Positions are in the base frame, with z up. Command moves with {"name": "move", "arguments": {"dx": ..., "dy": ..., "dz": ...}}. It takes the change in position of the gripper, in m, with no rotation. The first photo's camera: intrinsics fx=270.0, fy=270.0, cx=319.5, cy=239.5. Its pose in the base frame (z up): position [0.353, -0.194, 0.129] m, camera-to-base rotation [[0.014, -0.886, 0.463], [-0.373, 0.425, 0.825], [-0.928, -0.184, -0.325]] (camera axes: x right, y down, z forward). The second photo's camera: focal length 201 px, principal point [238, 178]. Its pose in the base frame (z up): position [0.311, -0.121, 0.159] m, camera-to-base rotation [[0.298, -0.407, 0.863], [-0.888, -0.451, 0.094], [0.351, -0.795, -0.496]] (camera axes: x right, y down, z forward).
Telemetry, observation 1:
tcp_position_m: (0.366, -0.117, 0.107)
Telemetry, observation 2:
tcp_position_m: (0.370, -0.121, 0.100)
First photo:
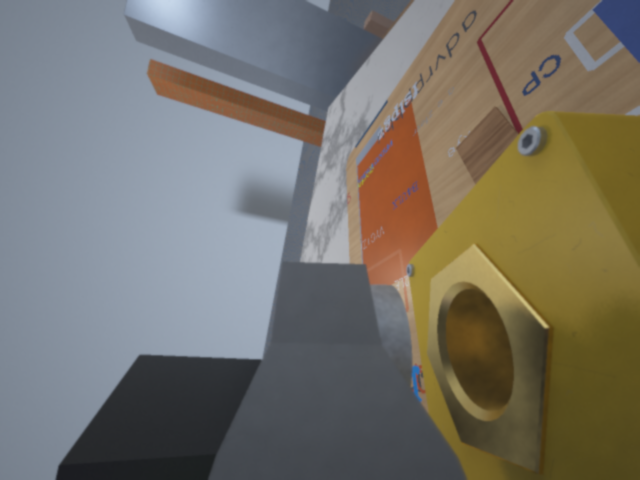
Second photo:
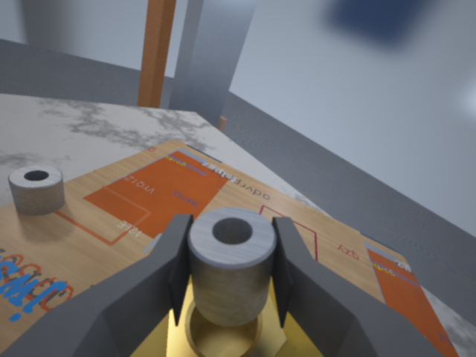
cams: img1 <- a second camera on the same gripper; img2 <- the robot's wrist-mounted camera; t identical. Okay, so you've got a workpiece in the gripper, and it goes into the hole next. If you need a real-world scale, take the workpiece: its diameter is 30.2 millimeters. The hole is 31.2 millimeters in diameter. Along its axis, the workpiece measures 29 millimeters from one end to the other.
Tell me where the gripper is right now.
(0.370, -0.121, 0.100)
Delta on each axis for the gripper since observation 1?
(0.004, -0.004, -0.007)
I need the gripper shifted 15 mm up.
{"name": "move", "arguments": {"dx": 0.000, "dy": 0.000, "dz": 0.015}}
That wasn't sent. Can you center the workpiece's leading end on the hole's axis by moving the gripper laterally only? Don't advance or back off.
{"name": "move", "arguments": {"dx": 0.000, "dy": 0.002, "dz": -0.001}}
